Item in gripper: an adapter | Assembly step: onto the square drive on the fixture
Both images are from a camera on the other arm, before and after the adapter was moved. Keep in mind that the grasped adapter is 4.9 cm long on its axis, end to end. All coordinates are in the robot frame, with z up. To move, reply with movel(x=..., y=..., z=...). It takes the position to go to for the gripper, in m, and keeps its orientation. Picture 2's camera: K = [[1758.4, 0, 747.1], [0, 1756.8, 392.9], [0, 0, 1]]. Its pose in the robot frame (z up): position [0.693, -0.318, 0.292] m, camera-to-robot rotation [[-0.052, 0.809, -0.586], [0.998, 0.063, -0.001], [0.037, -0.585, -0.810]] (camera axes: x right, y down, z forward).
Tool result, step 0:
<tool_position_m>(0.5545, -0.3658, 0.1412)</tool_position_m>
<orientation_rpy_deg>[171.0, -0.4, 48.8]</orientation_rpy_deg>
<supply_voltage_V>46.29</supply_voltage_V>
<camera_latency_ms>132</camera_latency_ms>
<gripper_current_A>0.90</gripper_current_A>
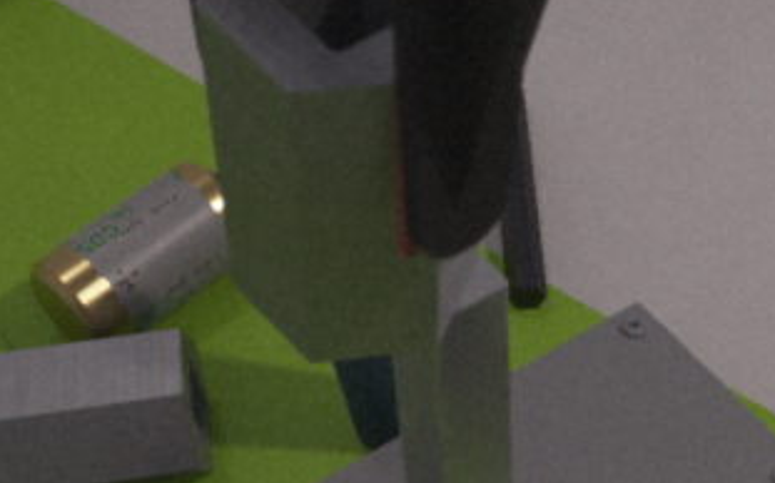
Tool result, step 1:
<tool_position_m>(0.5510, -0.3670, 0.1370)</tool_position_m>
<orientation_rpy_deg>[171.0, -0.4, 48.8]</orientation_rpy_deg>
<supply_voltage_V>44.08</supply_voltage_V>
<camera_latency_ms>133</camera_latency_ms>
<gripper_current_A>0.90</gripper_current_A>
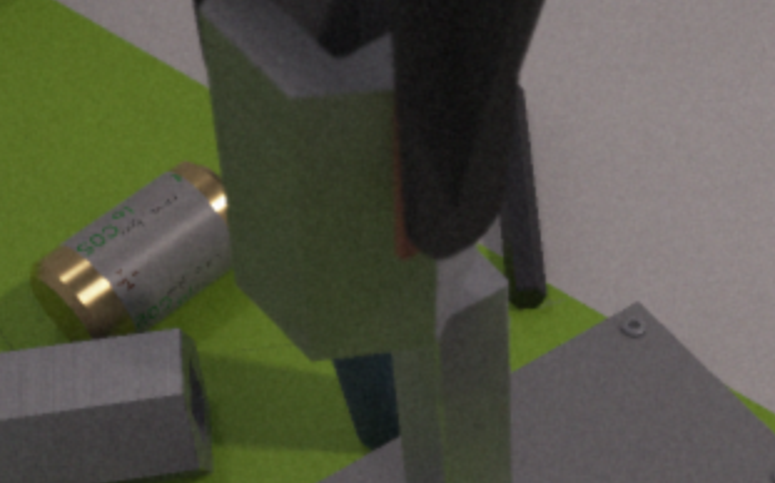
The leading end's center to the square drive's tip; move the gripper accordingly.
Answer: movel(x=0.5440, y=-0.3576, z=0.1285)

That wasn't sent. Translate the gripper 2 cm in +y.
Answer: movel(x=0.5510, y=-0.3470, z=0.1370)
